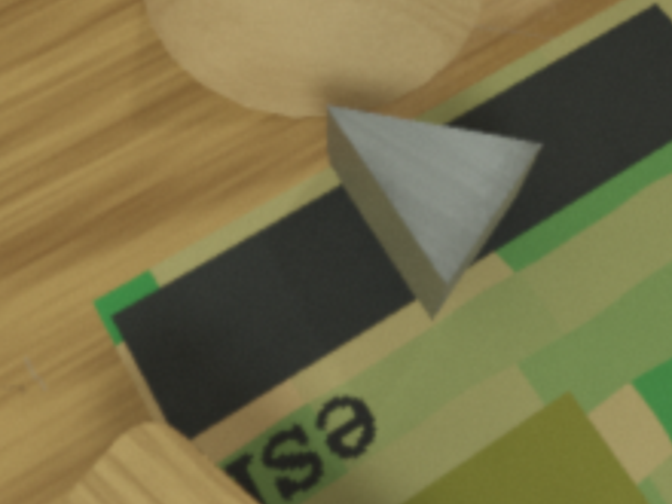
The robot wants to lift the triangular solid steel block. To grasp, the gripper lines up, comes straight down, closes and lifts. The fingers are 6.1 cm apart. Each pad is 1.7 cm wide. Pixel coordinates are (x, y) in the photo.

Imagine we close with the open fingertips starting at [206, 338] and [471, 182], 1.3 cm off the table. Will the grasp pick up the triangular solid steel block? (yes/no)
no
